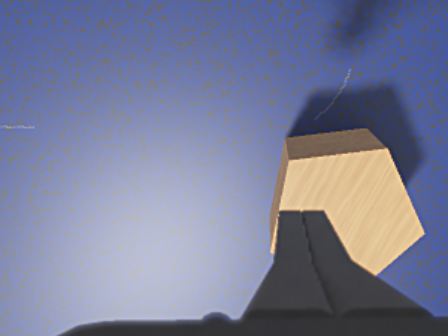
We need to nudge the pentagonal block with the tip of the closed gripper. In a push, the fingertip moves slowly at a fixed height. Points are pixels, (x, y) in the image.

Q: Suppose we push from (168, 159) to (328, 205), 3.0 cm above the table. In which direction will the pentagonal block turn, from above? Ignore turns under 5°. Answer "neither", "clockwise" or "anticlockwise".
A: neither

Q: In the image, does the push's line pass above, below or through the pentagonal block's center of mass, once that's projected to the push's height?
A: Through it

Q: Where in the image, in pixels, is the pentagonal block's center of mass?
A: (337, 201)
